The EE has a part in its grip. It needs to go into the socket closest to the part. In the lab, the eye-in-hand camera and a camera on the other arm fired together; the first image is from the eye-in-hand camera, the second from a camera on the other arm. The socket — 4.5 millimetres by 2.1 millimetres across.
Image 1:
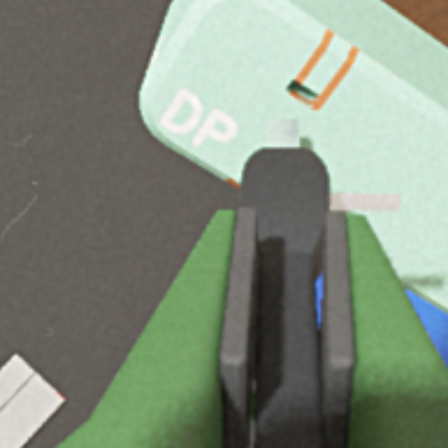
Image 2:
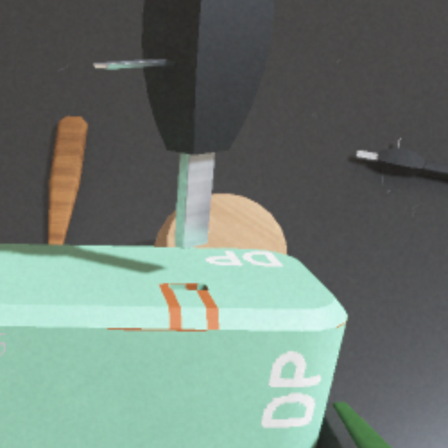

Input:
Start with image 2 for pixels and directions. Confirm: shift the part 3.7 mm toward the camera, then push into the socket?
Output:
No. Swing the part's rear end 3 deg right, pivoting on its tip. Turn it 33 deg clockwise, as seen from its rear end. Then make that move, and push it straight in.
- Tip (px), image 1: (283, 124)
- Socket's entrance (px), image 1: (302, 92)
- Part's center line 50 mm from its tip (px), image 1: (287, 369)
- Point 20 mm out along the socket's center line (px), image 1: (301, 159)
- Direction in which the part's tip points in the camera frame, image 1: [-0.03, -0.61, 0.79]
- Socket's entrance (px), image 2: (188, 286)
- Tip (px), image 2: (190, 244)
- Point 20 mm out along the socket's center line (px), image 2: (212, 97)
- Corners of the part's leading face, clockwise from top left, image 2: (173, 246), (198, 240), (207, 243), (182, 249)
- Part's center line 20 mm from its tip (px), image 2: (204, 52)
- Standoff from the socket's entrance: 3.8 mm
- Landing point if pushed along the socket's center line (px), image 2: (186, 276)
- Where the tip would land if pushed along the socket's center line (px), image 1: (284, 112)
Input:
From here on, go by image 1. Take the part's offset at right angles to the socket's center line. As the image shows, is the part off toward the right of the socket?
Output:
No
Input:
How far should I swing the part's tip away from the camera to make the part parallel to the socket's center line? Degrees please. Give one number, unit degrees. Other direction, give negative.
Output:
+2
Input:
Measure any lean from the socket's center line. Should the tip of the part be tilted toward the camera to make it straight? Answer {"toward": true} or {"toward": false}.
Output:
{"toward": false}
